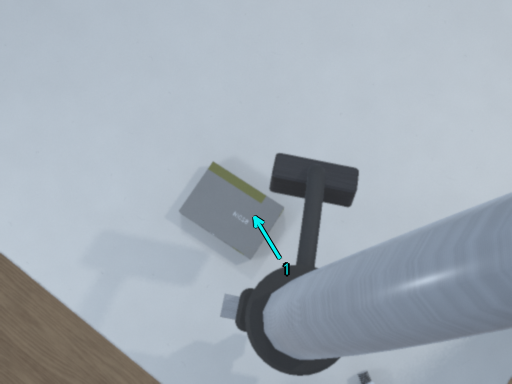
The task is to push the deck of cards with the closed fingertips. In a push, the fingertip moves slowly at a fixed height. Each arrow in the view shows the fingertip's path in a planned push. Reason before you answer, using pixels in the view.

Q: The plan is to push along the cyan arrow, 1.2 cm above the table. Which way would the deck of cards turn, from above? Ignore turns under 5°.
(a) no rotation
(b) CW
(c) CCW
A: Center of mass: [231, 210]
Path: [279, 257] to [255, 217]
Looking along the push, its line passes 1.7 cm right of the center of mass.
Pushing on the right turns it counterclockwise.
Answer: c
